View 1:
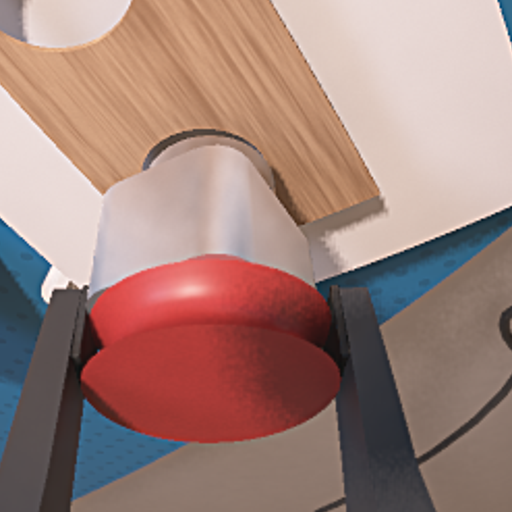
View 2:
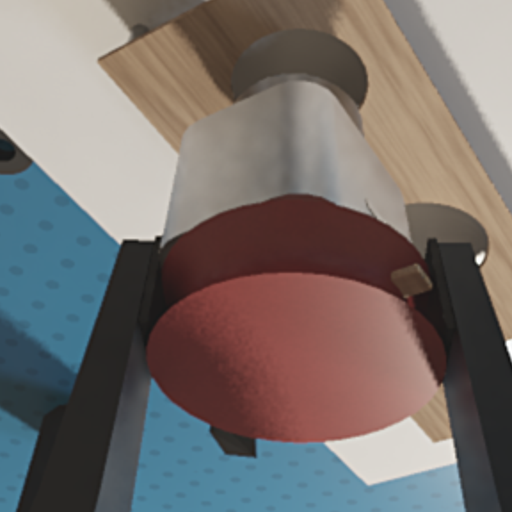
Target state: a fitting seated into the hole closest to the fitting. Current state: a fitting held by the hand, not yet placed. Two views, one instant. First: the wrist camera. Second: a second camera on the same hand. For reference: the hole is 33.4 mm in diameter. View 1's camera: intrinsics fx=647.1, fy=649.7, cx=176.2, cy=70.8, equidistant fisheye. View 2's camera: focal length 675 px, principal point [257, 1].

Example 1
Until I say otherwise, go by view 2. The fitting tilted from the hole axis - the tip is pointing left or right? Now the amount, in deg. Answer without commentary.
Right, 1 degree
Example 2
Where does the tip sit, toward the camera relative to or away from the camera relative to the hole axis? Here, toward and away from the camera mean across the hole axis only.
Away
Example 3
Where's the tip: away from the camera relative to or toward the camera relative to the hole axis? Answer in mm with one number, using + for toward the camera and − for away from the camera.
-5
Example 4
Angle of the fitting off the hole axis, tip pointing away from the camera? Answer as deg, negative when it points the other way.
-1
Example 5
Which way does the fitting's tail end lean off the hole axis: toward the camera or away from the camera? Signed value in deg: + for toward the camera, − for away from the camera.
-1
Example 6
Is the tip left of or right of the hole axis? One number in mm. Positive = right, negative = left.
-1
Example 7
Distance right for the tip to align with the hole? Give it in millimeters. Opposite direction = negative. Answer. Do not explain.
+1
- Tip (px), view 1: [209, 182]
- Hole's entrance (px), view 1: [204, 177]
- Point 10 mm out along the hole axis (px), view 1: [204, 205]
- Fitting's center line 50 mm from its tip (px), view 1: [210, 357]
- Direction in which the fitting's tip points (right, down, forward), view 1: [0.03, -0.56, 0.83]
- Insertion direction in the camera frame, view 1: [0.04, -0.58, 0.81]
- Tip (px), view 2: [294, 124]
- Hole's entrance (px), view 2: [299, 86]
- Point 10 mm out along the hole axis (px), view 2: [300, 113]
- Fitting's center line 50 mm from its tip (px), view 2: [294, 321]
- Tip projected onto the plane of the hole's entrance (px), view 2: [293, 104]
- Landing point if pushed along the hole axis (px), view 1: [209, 161]
